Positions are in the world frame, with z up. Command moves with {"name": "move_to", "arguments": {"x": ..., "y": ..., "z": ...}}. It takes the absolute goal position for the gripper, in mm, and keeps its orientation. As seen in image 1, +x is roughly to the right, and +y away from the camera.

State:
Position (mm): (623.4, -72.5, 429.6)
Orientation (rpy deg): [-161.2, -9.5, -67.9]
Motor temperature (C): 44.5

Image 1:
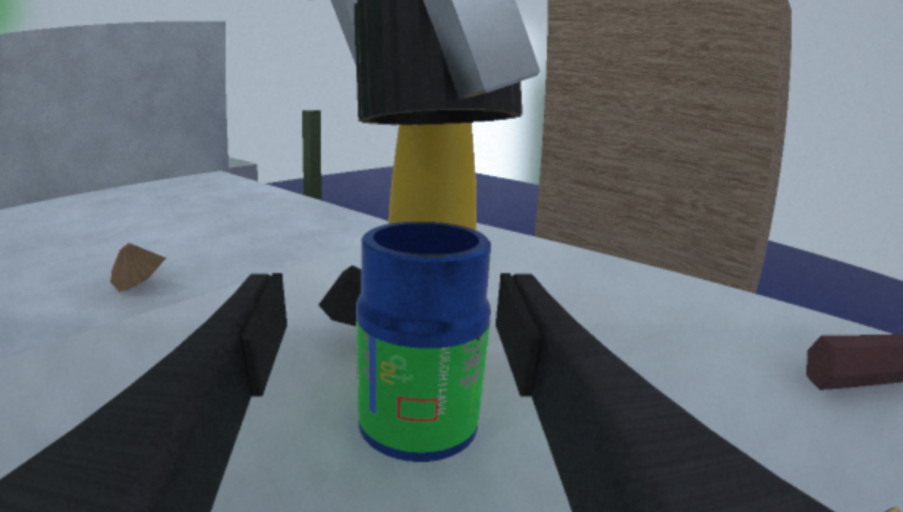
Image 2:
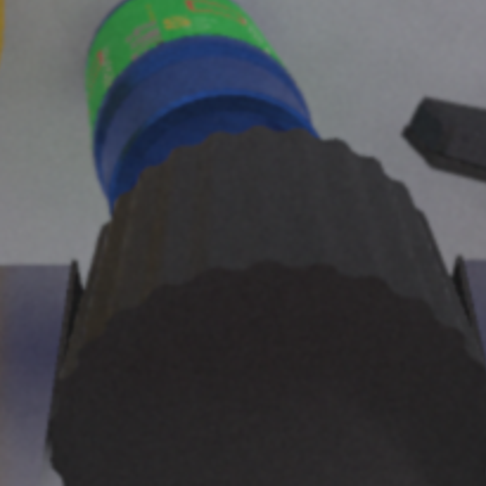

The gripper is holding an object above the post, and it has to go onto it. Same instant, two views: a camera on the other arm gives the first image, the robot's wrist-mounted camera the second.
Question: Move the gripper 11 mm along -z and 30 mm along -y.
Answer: {"name": "move_to", "arguments": {"x": 623.4, "y": -102.5, "z": 418.6}}
